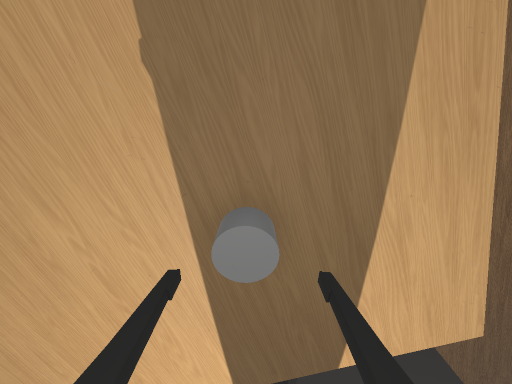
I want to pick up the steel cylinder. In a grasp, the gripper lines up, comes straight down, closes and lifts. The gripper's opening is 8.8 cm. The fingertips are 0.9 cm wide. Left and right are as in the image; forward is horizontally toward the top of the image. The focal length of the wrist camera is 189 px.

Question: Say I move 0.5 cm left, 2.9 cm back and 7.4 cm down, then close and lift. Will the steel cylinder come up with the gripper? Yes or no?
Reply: Yes

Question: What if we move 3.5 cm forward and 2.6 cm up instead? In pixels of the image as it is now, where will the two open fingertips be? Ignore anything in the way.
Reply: (148, 253) and (343, 257)

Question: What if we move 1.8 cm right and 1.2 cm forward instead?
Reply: (207, 258) and (349, 260)

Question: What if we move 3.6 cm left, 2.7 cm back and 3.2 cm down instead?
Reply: (156, 272) and (261, 273)
